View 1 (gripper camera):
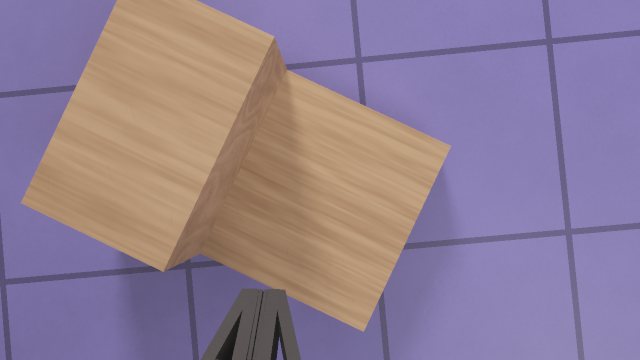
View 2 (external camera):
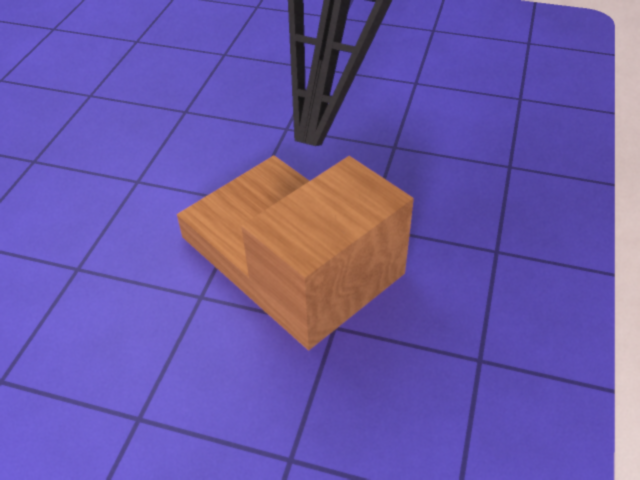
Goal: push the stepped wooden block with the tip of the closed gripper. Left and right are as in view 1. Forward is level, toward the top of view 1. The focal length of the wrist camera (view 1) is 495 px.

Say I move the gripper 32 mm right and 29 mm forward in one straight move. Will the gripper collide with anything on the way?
No

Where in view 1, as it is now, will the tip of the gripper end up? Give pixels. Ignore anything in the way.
[404, 175]

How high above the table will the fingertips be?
40 mm
